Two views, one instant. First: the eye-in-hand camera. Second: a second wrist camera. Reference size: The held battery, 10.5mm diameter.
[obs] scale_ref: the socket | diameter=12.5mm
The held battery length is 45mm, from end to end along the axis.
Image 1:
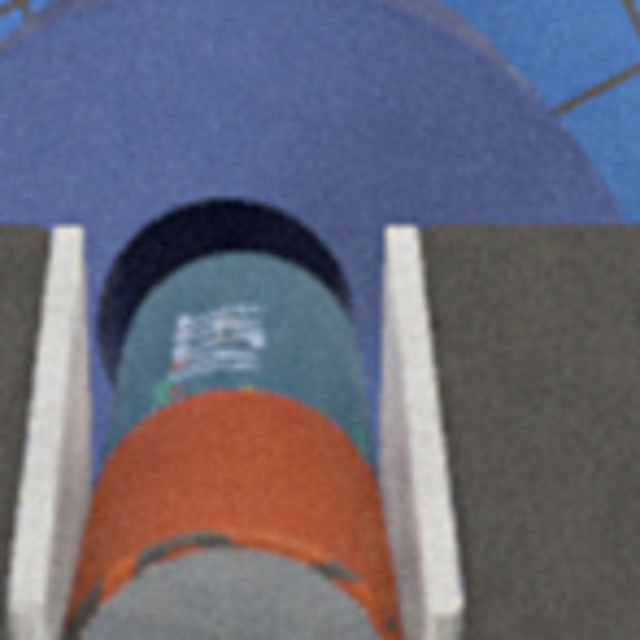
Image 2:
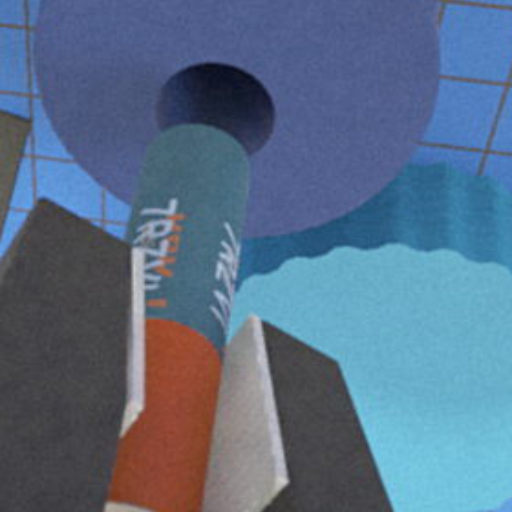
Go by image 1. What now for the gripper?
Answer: Move the held battery 0.8 mm to the left. Then guide it straight in.

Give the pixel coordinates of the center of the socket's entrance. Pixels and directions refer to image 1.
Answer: [225, 326]

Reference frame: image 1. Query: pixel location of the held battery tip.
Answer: [241, 369]

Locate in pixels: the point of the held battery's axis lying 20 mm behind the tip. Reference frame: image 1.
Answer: [237, 488]

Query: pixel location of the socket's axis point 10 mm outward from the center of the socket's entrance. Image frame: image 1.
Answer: [223, 373]

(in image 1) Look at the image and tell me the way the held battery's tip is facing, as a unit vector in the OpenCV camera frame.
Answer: [0.01, -0.25, 0.97]

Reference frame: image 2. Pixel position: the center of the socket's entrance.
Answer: [214, 115]

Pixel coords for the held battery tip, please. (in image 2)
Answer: [197, 167]

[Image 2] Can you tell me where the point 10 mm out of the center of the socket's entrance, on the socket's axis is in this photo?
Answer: [203, 174]

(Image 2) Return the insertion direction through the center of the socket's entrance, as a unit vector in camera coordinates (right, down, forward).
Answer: [0.15, -0.73, 0.67]

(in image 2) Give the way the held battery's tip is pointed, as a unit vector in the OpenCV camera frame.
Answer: [0.15, -0.73, 0.67]

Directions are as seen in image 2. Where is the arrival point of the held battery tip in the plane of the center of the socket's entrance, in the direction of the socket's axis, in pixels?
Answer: [208, 111]

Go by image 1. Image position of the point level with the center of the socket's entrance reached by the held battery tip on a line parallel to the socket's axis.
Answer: [242, 326]
